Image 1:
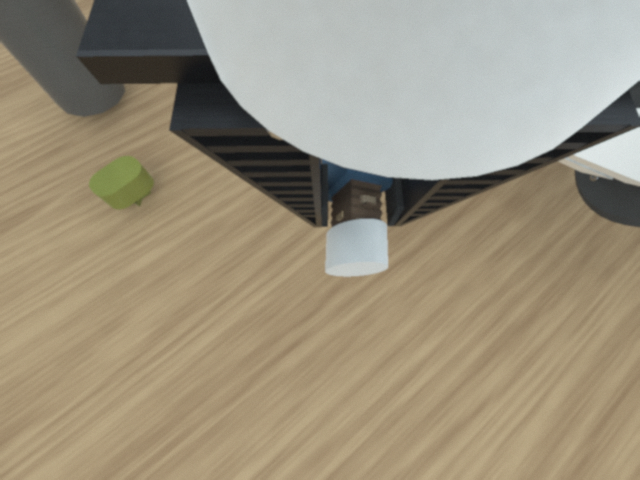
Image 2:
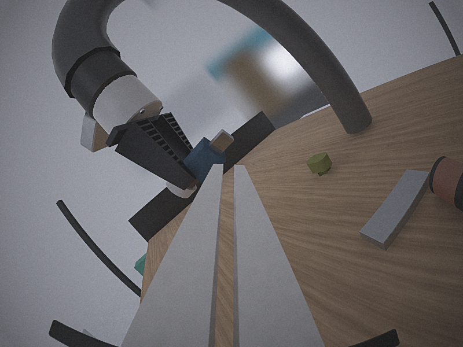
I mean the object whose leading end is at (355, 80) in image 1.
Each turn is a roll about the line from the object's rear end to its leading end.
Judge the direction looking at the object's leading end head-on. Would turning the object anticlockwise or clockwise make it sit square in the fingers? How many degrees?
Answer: 22° clockwise
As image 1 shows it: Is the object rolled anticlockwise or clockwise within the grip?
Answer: Clockwise
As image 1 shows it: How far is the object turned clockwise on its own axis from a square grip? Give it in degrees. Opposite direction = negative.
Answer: +22
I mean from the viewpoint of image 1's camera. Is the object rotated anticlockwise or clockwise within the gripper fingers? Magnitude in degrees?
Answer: 22° clockwise
